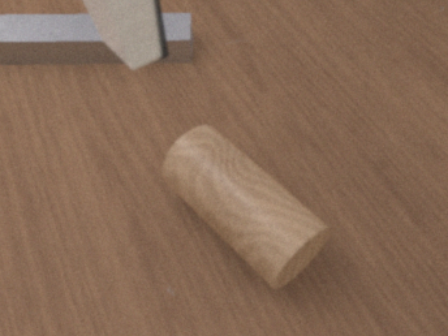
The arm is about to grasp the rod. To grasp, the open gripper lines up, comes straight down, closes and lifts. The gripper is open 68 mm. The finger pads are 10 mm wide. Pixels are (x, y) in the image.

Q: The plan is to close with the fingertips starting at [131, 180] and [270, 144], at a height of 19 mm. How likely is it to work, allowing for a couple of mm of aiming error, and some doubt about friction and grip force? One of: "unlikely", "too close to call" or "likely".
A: too close to call
